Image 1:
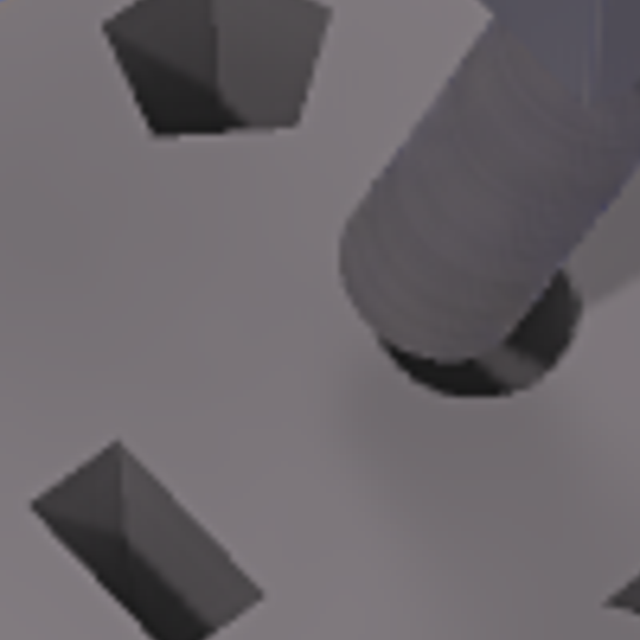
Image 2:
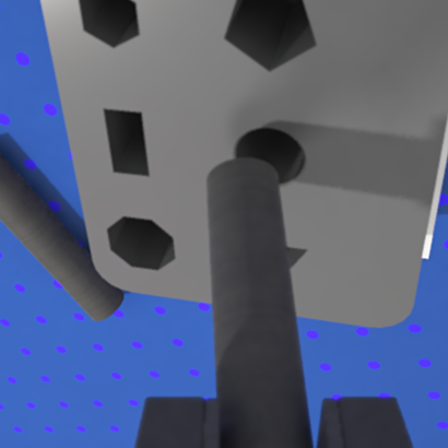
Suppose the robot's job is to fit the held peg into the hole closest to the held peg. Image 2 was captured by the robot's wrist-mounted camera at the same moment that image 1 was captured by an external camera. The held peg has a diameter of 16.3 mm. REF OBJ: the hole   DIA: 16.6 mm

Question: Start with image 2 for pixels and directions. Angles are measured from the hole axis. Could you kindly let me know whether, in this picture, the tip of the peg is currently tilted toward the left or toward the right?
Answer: The tip is tilted toward the left.
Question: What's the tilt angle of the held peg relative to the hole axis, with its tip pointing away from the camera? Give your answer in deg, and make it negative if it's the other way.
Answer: -10
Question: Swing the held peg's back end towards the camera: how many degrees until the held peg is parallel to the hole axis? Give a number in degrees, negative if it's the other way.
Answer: 10
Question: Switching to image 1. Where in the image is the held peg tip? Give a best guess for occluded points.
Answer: (431, 272)
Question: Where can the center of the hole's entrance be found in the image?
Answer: (476, 308)
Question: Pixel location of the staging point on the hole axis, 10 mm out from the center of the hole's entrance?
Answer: (476, 246)
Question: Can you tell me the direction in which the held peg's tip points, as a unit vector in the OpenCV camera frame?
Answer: [-0.33, 0.46, 0.83]
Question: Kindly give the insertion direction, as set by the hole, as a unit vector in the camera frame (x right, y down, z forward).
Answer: [0.02, 0.50, 0.87]
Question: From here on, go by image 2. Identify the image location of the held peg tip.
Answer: (242, 180)
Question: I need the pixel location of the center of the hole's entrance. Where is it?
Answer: (269, 158)
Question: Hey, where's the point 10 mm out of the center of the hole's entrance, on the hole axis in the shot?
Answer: (261, 184)
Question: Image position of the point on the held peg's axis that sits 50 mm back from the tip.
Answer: (261, 399)
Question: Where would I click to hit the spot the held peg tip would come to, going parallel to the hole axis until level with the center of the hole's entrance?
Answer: (250, 154)
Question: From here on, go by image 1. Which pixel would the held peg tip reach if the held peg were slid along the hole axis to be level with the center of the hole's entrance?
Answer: (431, 334)
